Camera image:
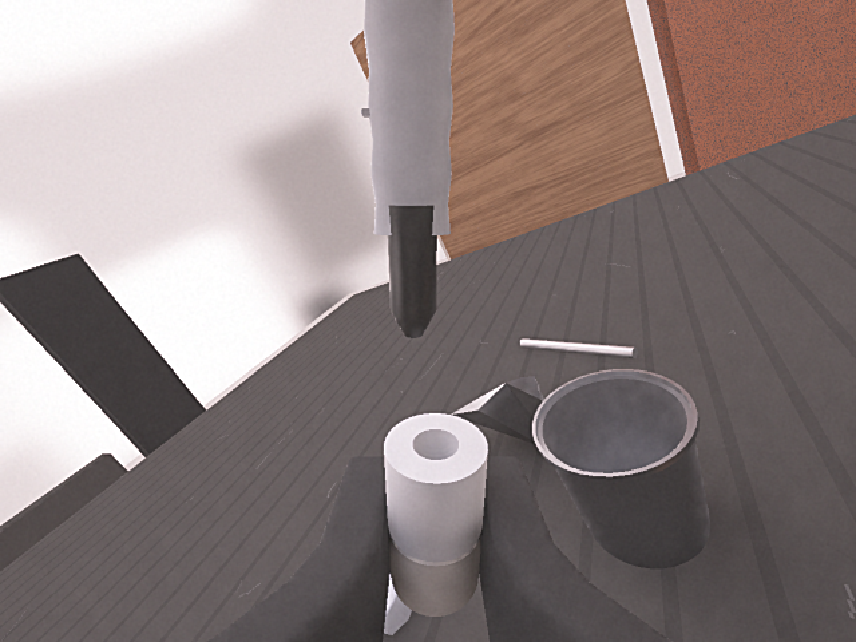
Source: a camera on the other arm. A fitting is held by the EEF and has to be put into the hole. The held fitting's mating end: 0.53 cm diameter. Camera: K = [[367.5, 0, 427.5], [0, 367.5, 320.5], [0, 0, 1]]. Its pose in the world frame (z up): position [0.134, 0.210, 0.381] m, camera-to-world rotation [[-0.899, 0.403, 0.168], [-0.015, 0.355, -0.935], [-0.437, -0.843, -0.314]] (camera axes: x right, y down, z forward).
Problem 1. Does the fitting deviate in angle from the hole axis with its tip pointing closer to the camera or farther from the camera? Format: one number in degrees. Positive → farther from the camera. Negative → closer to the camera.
0.0
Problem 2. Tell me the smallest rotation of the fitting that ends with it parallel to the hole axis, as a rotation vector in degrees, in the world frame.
[0, 0, 0]
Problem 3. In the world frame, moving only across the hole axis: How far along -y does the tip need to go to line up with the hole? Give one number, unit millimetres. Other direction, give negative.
-1
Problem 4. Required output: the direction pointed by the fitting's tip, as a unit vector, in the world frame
[0.44, 0.00, -0.90]
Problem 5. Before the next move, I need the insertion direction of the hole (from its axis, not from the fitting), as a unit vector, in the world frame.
[0.44, 0.00, -0.90]
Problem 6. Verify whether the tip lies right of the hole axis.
No
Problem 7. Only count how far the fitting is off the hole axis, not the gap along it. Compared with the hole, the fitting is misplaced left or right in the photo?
Left
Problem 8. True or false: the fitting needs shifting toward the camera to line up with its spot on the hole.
True
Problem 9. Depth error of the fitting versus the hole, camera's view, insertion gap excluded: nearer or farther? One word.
farther
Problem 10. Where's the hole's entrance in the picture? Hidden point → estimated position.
[435, 443]
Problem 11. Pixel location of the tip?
[413, 334]
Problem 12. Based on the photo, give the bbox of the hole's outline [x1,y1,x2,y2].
[412, 429, 459, 460]
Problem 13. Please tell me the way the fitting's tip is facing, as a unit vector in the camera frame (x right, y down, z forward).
[0.00, 0.93, 0.36]
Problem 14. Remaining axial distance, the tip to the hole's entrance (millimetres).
15 mm
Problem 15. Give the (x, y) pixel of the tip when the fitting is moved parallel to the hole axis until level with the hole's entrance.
[415, 438]
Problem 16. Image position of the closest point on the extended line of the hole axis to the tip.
[436, 338]
